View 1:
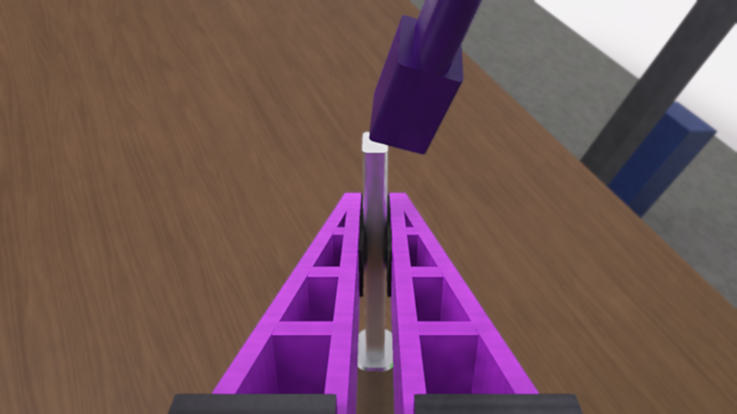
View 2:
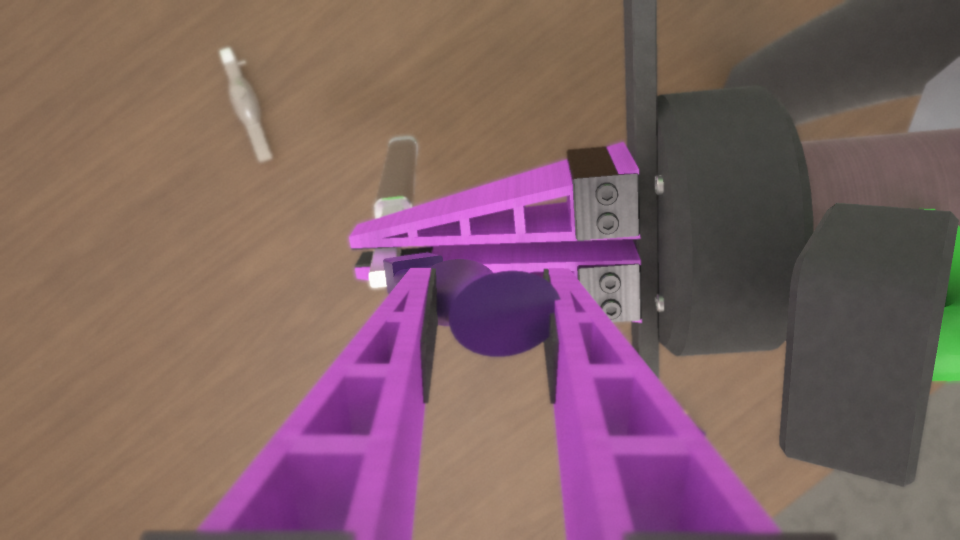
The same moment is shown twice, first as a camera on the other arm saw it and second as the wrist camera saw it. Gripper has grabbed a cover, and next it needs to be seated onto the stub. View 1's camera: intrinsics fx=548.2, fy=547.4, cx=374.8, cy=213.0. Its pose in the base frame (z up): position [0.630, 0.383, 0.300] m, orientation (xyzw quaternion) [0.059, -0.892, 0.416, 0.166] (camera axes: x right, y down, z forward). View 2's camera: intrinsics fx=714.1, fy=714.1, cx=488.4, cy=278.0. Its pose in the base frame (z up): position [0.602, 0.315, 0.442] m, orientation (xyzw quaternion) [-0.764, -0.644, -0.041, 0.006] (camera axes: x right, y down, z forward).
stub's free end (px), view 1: (375, 142)
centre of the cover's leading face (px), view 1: (398, 123)
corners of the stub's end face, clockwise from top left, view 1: (363, 132), (387, 132), (387, 152), (362, 152)
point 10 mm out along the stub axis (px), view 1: (375, 90)
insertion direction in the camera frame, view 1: [0.00, 0.79, 0.61]
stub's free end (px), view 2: (383, 278)
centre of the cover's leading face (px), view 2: (408, 273)
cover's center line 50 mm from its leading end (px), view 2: (455, 292)
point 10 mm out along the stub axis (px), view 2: (380, 294)
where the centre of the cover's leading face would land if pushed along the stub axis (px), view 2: (409, 262)
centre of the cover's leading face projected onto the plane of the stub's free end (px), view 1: (397, 164)

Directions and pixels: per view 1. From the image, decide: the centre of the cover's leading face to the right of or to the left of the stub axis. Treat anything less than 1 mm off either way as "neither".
right

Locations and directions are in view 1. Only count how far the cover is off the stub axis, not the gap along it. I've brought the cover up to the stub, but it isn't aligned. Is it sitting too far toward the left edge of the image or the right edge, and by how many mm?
The right edge, 4 mm

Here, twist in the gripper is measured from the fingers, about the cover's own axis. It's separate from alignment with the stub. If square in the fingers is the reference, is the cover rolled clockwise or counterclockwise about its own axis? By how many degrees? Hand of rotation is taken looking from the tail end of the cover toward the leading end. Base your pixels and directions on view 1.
counterclockwise, 7 degrees

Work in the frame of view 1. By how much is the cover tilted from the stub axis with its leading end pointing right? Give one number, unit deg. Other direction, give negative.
-16

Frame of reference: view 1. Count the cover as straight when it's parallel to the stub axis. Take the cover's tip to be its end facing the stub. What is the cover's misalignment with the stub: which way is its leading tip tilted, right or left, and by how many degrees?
Left, 16 degrees

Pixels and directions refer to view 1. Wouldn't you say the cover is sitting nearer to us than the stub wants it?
Yes

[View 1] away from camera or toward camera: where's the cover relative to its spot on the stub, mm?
toward camera, 7 mm

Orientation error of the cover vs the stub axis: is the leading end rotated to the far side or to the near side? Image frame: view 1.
far side

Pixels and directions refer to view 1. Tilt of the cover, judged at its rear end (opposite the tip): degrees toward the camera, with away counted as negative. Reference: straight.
14°

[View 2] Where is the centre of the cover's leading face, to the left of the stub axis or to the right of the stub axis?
right

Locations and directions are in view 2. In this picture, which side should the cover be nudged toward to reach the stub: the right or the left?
It should be nudged toward the left.
